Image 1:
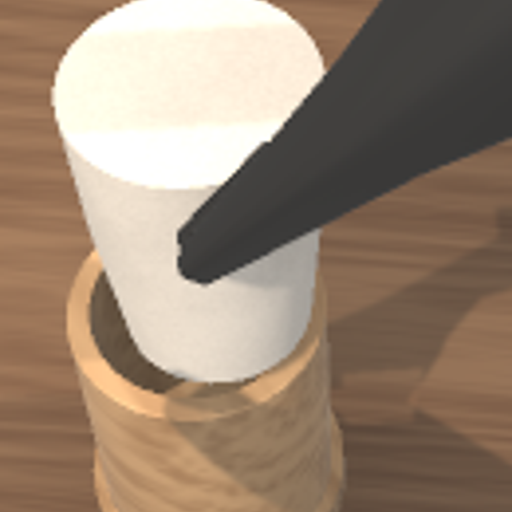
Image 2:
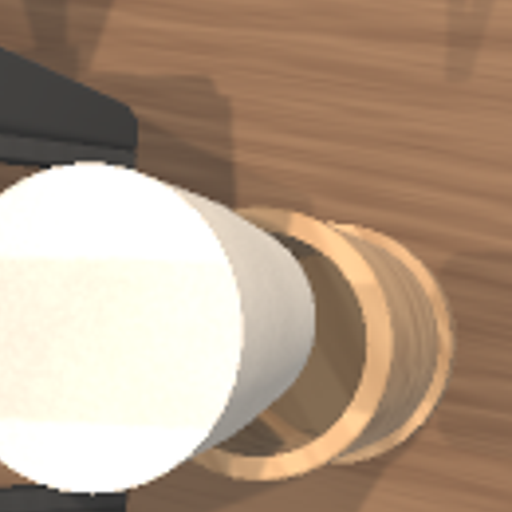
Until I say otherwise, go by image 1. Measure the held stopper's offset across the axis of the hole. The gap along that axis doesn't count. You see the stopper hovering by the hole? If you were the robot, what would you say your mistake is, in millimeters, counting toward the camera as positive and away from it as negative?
+4 mm
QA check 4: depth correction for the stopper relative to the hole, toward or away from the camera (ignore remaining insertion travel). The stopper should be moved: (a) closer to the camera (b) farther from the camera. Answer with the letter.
b
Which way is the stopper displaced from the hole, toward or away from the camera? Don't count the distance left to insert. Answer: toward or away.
toward
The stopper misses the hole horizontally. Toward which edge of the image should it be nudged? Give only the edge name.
left
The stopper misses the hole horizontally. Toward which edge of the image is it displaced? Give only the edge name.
right
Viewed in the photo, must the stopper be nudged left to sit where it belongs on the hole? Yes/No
Yes
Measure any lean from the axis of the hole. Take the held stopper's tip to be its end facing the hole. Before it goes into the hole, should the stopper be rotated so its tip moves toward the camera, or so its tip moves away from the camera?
It should be rotated so its tip moves away from the camera.
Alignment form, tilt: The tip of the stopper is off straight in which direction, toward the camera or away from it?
The tip is off straight by 2° toward the camera.
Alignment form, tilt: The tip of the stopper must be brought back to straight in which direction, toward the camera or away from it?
The tip must be brought back 2° away from the camera.
